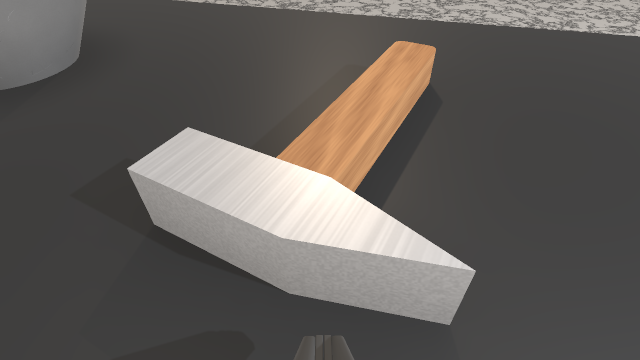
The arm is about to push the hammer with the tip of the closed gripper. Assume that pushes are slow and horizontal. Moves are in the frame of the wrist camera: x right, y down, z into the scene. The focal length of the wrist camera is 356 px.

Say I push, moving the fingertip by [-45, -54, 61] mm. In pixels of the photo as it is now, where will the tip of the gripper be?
[216, 148]

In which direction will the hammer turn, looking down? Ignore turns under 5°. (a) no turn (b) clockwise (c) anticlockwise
b
